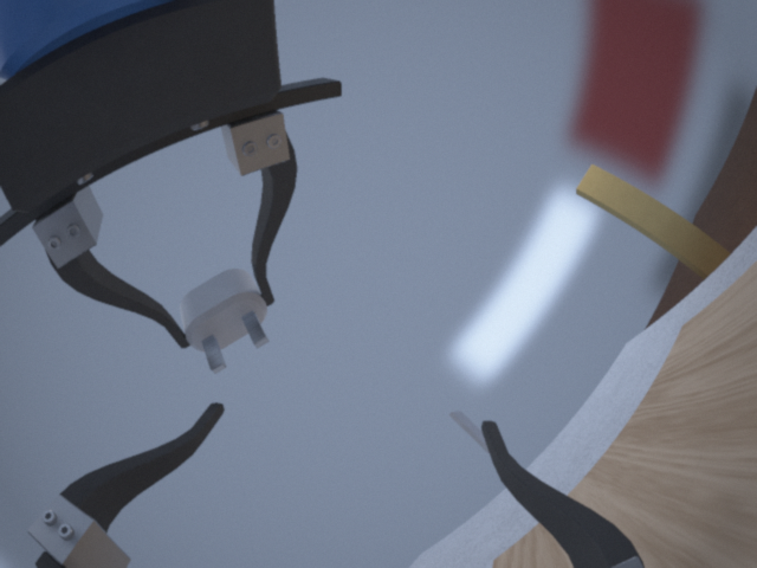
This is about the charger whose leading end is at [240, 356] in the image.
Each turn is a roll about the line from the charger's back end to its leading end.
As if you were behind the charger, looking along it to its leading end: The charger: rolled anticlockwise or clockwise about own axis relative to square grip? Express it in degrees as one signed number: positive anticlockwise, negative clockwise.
-6.0
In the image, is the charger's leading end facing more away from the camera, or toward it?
toward
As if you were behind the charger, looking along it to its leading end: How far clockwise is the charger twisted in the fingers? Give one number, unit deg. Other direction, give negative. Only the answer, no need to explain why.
+6.0
